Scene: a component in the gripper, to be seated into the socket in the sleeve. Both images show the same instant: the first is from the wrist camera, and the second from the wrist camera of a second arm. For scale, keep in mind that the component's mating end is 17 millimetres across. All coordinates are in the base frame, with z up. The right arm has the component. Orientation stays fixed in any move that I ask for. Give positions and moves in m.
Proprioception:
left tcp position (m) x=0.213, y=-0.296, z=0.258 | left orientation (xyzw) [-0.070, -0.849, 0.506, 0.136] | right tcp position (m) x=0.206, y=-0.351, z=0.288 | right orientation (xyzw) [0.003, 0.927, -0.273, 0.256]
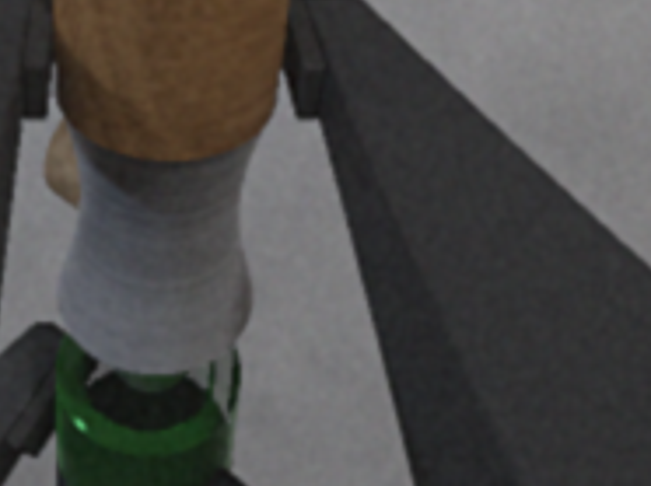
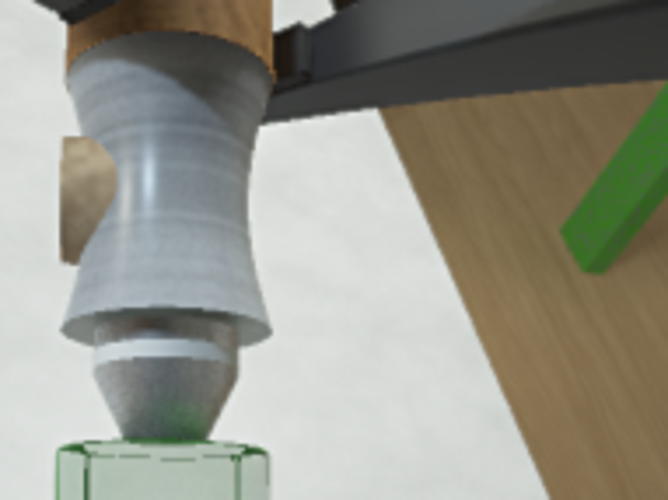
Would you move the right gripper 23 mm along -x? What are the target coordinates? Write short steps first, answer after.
Now at x=0.206, y=-0.351, z=0.288
Move by x=-0.023, y=0.000, z=0.000
x: 0.206 - 0.023 = 0.183
y: -0.351 + 0.000 = -0.351
z: 0.288 + 0.000 = 0.288
Final answer: x=0.183, y=-0.351, z=0.288
